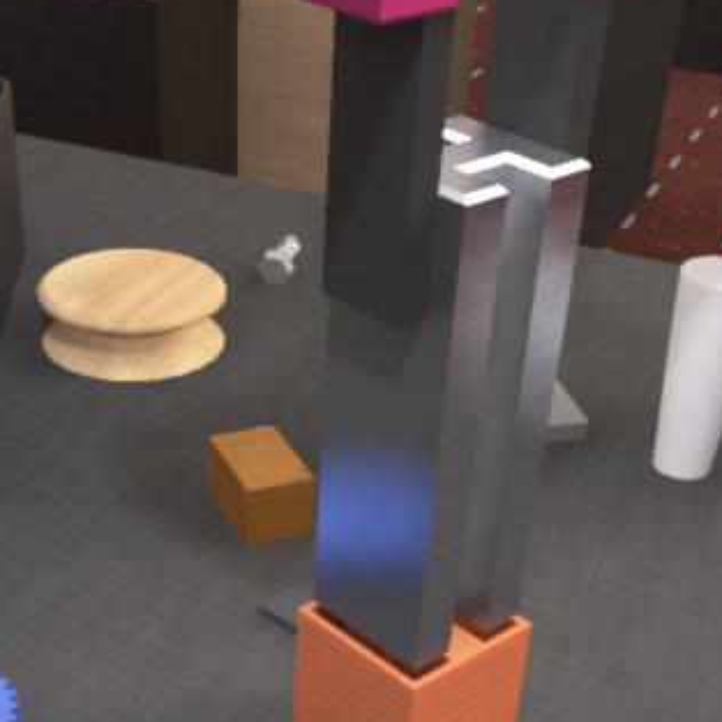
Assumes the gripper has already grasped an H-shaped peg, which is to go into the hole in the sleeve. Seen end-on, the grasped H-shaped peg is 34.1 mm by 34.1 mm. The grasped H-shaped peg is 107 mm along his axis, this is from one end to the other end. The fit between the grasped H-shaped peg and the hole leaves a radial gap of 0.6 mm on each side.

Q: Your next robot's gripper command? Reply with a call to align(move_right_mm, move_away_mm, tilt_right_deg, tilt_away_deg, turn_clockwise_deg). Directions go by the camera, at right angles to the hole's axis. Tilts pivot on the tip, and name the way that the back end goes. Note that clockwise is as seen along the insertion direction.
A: align(0.0, -0.1, 0, 0, 0)
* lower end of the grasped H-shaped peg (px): (415, 611)
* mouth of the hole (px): (414, 616)
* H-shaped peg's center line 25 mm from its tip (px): (424, 521)
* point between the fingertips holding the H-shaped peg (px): (448, 280)
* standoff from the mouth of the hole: 1.5 mm
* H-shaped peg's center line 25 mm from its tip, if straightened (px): (424, 521)
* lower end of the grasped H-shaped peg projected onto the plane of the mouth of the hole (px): (414, 616)
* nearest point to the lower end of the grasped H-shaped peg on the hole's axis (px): (415, 611)
